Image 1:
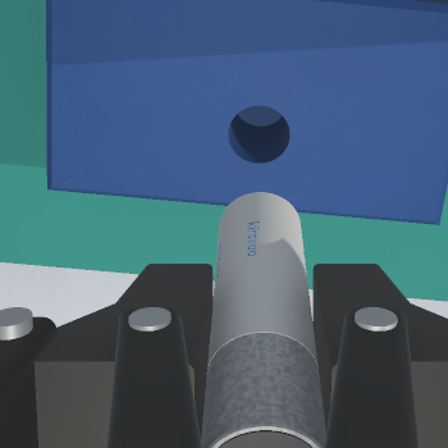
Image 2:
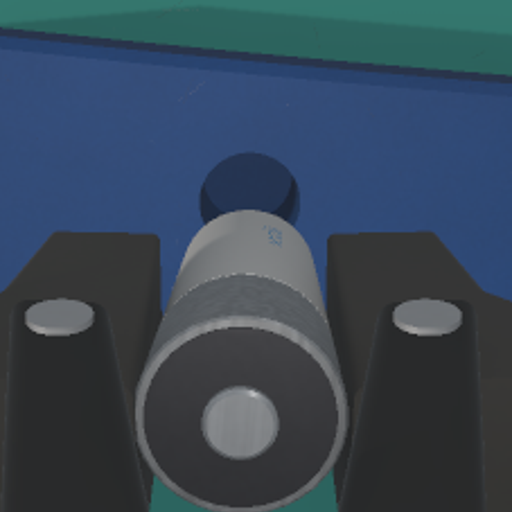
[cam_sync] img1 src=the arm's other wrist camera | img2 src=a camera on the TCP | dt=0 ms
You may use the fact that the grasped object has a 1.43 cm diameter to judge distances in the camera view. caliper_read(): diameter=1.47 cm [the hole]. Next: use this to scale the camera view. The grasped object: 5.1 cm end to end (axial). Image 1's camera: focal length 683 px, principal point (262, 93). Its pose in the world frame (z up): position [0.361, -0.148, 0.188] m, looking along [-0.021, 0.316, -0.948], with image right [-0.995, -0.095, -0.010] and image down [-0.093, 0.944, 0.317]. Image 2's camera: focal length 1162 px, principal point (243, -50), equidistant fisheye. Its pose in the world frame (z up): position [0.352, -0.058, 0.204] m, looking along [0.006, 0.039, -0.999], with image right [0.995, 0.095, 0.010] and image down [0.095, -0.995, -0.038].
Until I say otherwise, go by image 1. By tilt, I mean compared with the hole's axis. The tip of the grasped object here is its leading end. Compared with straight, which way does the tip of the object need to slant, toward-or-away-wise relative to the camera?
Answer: Away from the camera
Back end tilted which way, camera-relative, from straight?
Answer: Away from the camera.
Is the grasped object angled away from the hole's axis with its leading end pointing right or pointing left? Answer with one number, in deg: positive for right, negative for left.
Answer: -1
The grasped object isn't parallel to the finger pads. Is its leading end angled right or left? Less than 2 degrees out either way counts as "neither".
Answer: neither
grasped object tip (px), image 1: (260, 226)
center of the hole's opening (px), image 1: (259, 134)
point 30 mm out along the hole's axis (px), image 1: (256, 192)
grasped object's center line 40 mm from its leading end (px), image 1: (263, 404)
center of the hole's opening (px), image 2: (249, 202)
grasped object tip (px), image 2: (248, 274)
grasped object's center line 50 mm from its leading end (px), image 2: (240, 419)
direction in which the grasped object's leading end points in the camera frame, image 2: [0.01, 0.08, 1.00]
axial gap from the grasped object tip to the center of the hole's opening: 43.5 mm
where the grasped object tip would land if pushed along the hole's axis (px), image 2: (244, 203)
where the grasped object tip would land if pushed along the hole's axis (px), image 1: (262, 134)
